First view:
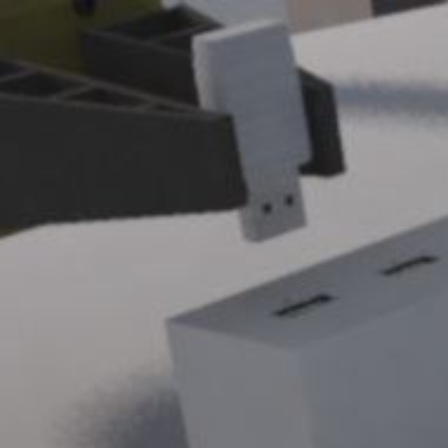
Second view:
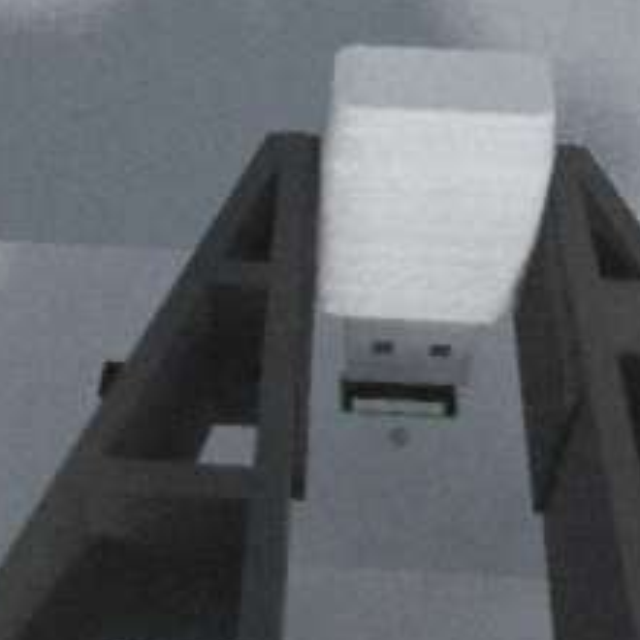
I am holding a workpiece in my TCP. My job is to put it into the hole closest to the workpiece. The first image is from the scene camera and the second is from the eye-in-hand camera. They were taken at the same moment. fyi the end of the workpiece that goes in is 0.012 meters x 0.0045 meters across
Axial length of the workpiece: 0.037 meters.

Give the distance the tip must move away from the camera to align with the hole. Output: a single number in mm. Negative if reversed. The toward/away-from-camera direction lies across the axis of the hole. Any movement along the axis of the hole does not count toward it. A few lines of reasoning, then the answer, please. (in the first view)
The first view: tip at (275, 233), hole at (305, 306)
The second view: tip at (406, 365), hole at (399, 394)
Let g be the gap along the axis, d the offset away from the first view's camera, and s the offset to the right in the first view
s ≈ -3.0 mm
In the first view it looks 13.9 mm out along the axis: 0.96 g + 0.29 d = 13.9
In the second view it looks 2.9 mm out along the axis: 0.56 g - 0.72 d + 0.41 s = 2.9
Solving: g = 13.1 mm, d = 4.5 mm
Answer: -4.5

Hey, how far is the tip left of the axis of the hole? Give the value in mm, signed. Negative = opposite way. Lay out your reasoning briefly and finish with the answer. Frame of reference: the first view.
Tip at (275, 233), hole at (305, 306)
Gap along the axis ≈ 13.2 mm
Pushed straight in, it lands at (287, 301)
Its miss has a component of 16.3 px left
Scale that way ≈ 5.44 px/mm
Offset = 16.3 / 5.44 = 3.0 mm
Answer: 3.0
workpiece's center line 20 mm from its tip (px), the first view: (256, 126)
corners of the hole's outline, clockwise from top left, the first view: (271, 314), (322, 294), (338, 298), (287, 317)
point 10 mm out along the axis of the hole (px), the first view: (296, 254)
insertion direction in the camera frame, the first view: [0.09, 0.90, 0.42]
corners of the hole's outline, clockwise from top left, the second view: (342, 373), (455, 379), (457, 417), (341, 411)
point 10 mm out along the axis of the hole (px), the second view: (406, 339)
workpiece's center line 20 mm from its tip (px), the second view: (423, 228)
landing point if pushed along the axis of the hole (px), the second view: (396, 439)
